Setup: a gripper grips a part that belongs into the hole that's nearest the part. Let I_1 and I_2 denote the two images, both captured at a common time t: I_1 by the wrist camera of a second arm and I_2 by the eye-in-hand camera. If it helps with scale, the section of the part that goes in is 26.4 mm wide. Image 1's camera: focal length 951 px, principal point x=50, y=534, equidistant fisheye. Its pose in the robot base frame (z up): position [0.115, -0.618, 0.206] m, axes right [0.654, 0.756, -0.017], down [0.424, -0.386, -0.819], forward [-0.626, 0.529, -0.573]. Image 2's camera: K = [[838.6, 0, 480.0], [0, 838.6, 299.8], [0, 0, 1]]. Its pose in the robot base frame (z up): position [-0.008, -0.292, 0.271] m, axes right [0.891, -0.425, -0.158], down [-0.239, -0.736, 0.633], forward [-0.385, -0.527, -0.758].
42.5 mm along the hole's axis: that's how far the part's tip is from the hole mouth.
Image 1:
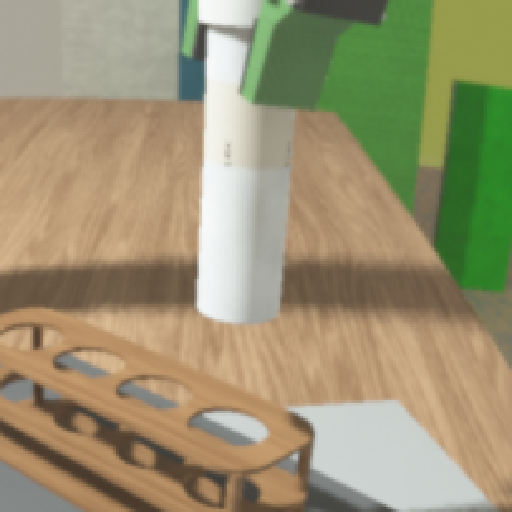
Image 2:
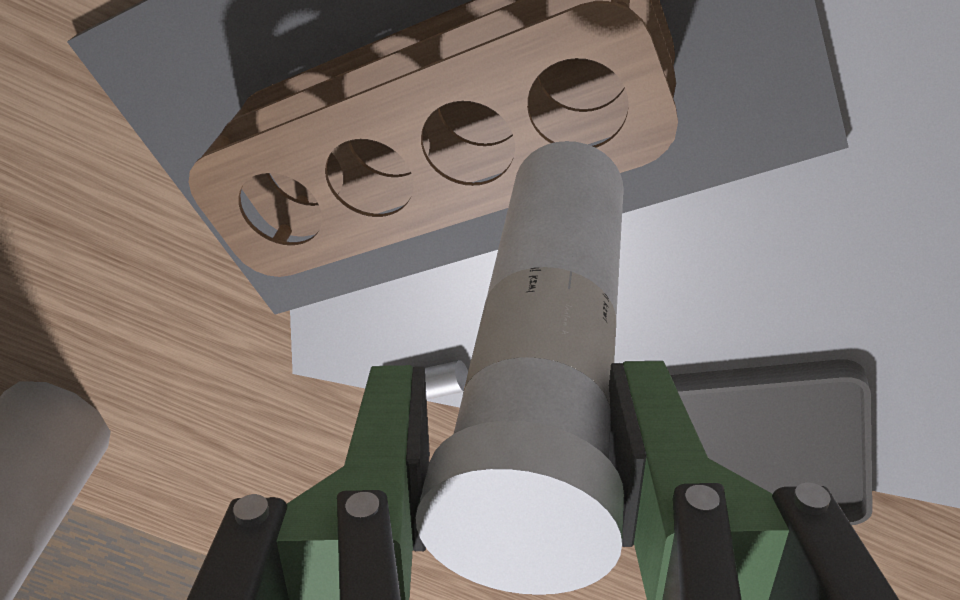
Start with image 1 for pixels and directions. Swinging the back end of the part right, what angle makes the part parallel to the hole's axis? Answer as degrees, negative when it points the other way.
0

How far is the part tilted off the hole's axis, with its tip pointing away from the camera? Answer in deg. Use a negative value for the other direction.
0

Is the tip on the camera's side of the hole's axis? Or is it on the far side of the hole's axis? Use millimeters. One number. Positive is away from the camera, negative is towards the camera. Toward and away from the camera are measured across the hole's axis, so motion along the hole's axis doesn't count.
-0.9

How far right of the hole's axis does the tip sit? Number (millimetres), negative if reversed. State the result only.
+0.2
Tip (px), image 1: x=238, y=310
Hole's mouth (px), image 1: x=228, y=425
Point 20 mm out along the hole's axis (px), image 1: x=232, y=372
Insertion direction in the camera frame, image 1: [0.02, 0.82, 0.57]
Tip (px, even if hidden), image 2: x=568, y=187
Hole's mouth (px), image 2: x=577, y=106
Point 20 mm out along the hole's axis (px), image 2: x=572, y=141
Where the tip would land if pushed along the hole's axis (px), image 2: x=580, y=107
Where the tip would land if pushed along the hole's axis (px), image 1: x=228, y=427

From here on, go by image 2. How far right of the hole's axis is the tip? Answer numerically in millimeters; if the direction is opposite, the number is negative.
+0.9

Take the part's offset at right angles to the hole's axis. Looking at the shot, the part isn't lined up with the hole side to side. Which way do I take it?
Left
